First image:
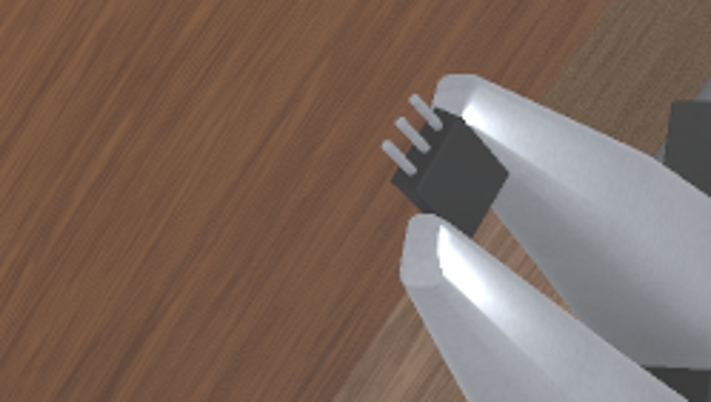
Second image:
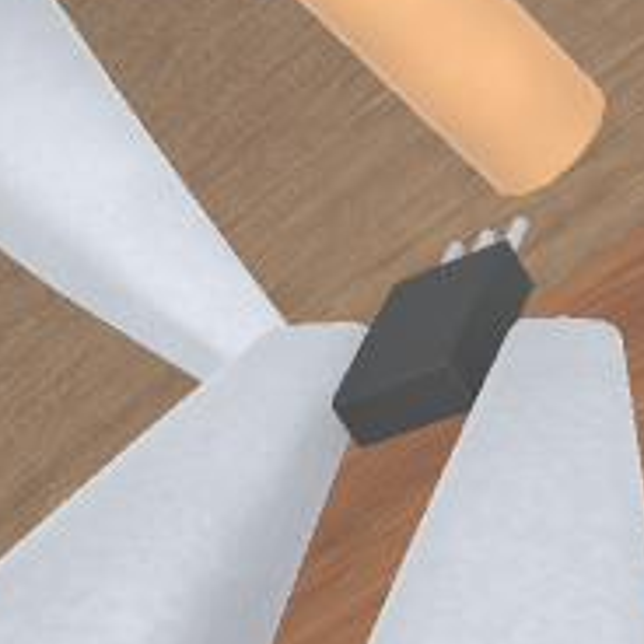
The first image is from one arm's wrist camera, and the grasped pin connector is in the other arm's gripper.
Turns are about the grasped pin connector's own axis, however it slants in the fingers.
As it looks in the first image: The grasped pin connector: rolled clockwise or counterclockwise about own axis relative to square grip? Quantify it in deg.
20.9 degrees clockwise
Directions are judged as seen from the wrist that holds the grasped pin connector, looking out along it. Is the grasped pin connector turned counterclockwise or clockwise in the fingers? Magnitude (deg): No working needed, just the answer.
20.9 degrees counterclockwise
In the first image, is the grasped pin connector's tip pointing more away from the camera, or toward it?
toward
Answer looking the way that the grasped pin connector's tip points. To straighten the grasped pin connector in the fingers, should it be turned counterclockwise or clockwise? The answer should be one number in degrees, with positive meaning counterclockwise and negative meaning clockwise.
-20.9
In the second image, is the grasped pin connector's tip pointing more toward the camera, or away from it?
away
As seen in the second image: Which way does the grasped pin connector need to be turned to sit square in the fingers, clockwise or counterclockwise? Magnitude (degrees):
20.9 degrees clockwise
